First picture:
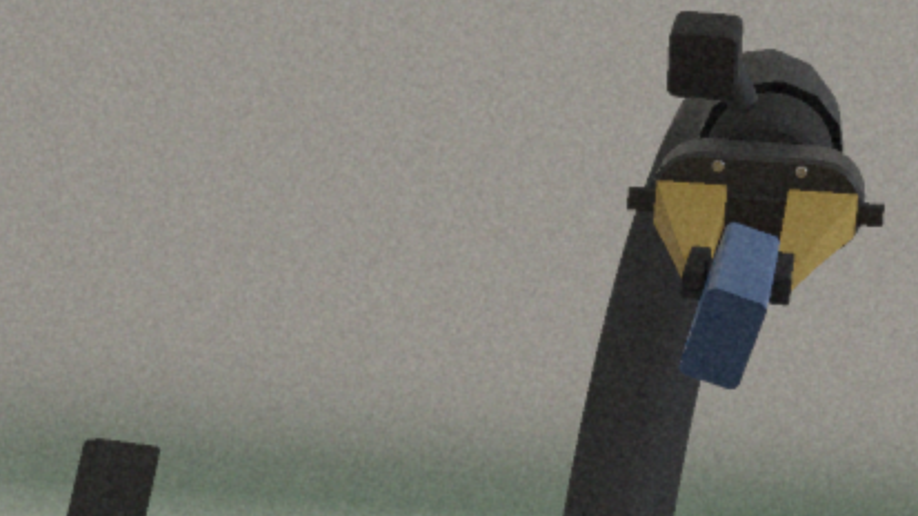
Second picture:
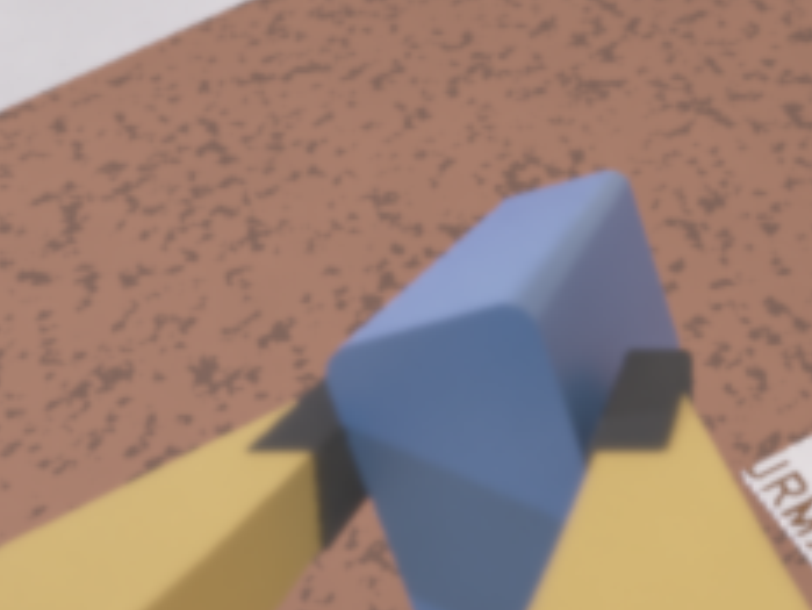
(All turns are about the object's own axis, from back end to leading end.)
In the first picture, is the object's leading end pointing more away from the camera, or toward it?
Toward
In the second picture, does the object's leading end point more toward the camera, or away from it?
Away
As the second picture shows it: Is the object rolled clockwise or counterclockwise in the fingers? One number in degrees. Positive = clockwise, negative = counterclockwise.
-15.7
